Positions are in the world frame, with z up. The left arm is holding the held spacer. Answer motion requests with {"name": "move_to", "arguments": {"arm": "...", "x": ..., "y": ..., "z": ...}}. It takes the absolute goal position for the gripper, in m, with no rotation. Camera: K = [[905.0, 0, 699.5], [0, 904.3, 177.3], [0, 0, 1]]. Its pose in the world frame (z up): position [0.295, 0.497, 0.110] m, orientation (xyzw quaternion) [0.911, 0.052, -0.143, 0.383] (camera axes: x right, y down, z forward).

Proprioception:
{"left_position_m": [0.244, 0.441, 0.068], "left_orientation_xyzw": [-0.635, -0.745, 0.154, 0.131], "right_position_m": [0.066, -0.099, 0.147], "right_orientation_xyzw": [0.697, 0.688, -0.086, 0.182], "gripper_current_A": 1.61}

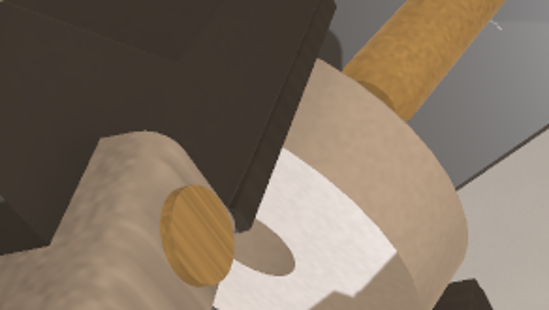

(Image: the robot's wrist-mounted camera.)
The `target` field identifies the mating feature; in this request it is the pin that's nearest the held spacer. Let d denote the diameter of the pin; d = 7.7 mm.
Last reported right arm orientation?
[0.697, 0.688, -0.086, 0.182]

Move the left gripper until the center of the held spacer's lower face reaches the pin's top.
{"name": "move_to", "arguments": {"arm": "left", "x": 0.244, "y": 0.441, "z": 0.058}}

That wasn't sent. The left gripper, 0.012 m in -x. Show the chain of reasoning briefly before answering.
Now at [0.244, 0.441, 0.068]
Move by [-0.012, 0.000, 0.000]
x: 0.244 - 0.012 = 0.232
y: 0.441 + 0.000 = 0.441
z: 0.068 + 0.000 = 0.068
Answer: {"name": "move_to", "arguments": {"arm": "left", "x": 0.232, "y": 0.441, "z": 0.068}}
